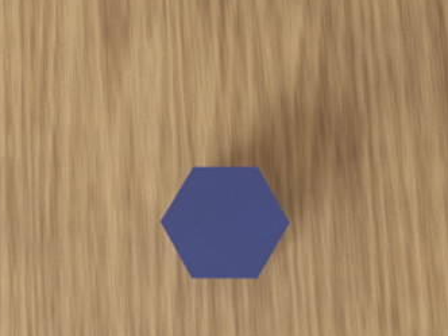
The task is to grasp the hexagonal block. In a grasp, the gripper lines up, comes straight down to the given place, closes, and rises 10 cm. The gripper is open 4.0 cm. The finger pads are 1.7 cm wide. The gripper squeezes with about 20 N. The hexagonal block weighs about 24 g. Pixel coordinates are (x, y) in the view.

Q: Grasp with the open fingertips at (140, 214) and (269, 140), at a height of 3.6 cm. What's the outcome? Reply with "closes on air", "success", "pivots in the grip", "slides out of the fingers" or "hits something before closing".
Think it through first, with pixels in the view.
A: Way in: clear.
Between the pads: nothing. They close 0.3 cm short of it.
Answer: closes on air
